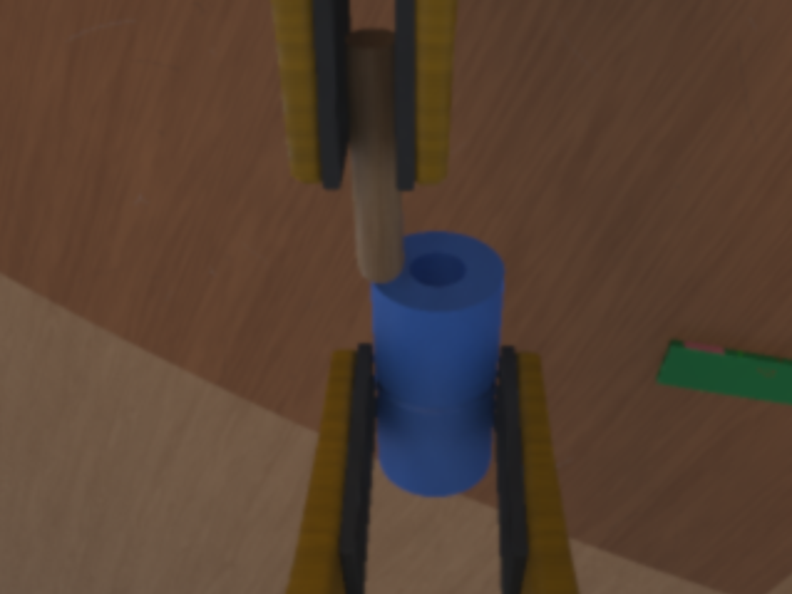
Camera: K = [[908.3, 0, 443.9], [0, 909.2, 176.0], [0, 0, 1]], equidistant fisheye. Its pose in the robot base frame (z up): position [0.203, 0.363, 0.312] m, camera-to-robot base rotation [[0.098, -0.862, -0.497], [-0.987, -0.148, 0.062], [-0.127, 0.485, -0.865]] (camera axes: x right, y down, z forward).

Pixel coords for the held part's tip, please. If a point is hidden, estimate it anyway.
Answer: [381, 278]

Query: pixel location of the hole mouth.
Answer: [437, 269]

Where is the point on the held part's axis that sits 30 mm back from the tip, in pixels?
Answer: [372, 79]

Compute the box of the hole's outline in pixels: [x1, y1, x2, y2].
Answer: [409, 252, 465, 286]

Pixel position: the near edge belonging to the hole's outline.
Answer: [438, 286]

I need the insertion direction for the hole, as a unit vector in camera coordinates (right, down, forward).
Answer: [-0.02, 0.86, 0.51]

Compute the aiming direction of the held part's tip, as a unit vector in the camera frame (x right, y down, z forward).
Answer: [0.00, 0.86, 0.51]

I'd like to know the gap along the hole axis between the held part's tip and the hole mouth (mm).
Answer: 1 mm

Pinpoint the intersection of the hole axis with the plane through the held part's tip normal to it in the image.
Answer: [437, 264]

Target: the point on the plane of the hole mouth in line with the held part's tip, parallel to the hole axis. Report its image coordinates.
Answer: [381, 282]

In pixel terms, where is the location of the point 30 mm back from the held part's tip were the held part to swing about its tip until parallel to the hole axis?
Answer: [376, 79]

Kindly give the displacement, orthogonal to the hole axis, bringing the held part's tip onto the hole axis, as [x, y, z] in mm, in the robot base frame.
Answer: [0.7, -7.2, -4.3]

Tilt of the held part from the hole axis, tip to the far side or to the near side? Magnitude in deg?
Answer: Near side, 0.1°

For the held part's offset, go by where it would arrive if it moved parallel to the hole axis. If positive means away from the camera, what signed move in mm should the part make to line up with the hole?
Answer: +3 mm

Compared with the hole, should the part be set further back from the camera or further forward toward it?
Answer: Further back

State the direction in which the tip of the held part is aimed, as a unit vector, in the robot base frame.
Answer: [-1.00, -0.10, -0.03]

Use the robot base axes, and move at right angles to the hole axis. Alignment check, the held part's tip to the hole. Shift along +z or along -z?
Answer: -z

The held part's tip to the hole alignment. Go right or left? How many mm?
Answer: Right, 8 mm

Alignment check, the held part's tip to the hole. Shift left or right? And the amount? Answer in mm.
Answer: Right, 8 mm

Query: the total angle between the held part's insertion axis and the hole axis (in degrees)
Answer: 1.0°
